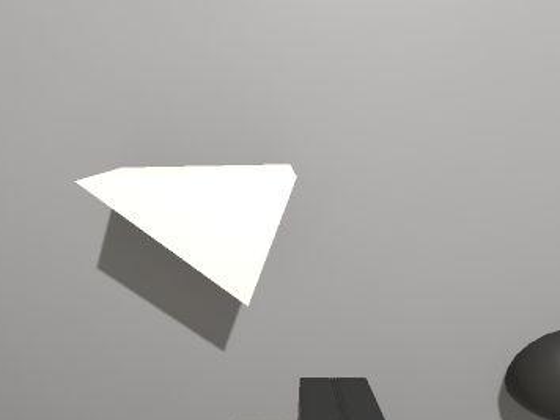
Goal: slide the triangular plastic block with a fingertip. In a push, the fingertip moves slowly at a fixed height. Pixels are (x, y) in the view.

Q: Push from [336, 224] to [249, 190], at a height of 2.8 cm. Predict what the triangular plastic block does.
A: It slides, and turns counterclockwise by about 25° (seen from above).
